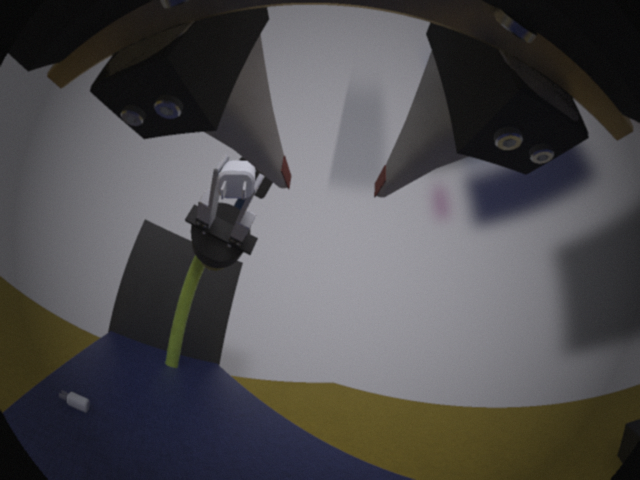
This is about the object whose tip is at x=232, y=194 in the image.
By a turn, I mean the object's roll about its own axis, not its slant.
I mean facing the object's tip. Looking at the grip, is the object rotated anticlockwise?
Yes
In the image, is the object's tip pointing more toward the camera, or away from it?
Toward
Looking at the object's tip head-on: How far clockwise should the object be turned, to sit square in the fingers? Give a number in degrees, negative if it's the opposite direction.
25
